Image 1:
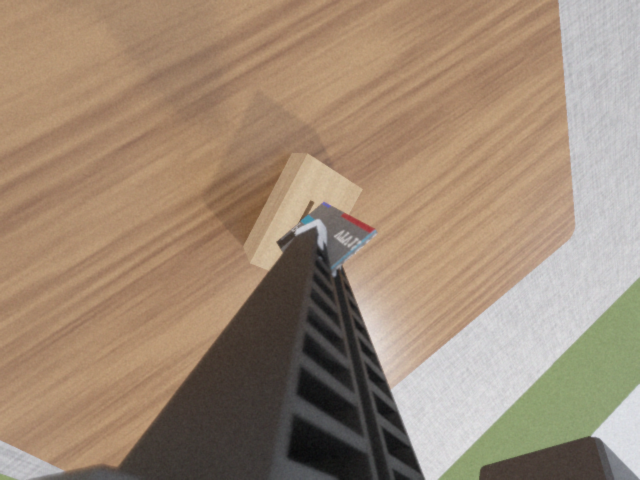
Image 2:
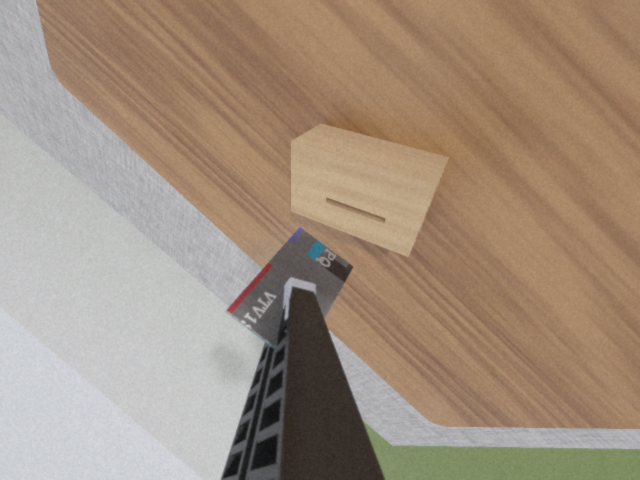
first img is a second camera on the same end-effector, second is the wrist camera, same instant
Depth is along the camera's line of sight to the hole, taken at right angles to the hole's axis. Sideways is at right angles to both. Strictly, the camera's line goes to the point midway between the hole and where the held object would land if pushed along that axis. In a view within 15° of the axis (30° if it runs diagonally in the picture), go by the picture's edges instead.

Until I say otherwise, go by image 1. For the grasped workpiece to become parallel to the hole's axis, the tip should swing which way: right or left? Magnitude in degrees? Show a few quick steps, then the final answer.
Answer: Tip at (301, 223)
50 mm back along its center line: (337, 256)
If it were straight, that would be at (342, 254)
The difference has a component of 5.2 px left
At about 2.48 px/mm, that's 5.2 / 2.48 = 2.1 mm
Its tail end leans asin(2.1 / 50) = 2° that way, so its tip points right
So: 2° left

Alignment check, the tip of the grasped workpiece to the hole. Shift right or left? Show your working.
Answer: Tip at (301, 223), hole at (299, 225)
Gap along the axis ≈ 24.3 mm
Pushed straight in, it lands at (288, 213)
Its miss has a component of 10.5 px left
Scale that way ≈ 1.58 px/mm
Offset = 10.5 / 1.58 = 6.6 mm
So: right

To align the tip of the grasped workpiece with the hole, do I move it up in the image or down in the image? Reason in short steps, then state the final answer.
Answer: Tip at (301, 223), hole at (299, 225)
Gap along the axis ≈ 24.3 mm
Pushed straight in, it lands at (288, 213)
Its miss has a component of 12.7 px up in the image
Scale that way ≈ 1.59 px/mm
Offset = 12.7 / 1.59 = 8.0 mm
So: down

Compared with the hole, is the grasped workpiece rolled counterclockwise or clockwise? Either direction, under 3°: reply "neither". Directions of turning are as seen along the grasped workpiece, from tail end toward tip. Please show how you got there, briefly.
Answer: Across its tip, its midline runs from (277, 243) to (324, 202)
Matched to the hole, that would run from (286, 249) to (316, 195)
So it's rolled about 22° clockwise
So: clockwise
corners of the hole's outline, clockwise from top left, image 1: (310, 199), (314, 202), (289, 250), (284, 248)
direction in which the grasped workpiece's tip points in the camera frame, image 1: [-0.33, -0.30, 0.89]
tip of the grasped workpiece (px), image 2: (325, 247)
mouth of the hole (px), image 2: (354, 210)
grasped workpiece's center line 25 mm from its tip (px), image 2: (301, 282)
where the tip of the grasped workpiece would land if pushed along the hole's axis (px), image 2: (346, 222)
